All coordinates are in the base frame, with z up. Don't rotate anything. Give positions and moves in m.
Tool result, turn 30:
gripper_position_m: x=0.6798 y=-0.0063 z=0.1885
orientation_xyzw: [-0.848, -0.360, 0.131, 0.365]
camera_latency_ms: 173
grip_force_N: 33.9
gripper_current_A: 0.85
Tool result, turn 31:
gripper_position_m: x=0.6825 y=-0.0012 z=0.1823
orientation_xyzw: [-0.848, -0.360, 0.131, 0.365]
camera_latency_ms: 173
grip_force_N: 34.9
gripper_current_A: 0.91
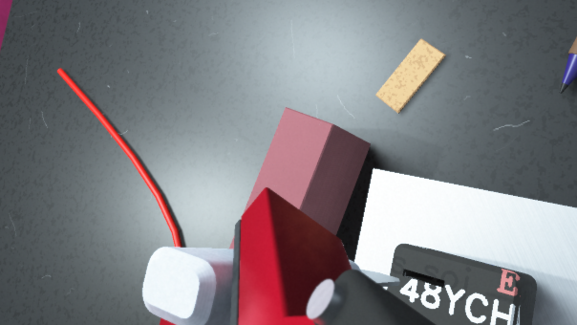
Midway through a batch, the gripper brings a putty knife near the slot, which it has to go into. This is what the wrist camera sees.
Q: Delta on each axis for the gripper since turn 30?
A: x=0.0027 y=0.0051 z=-0.0062
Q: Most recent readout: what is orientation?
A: [-0.848, -0.360, 0.131, 0.365]
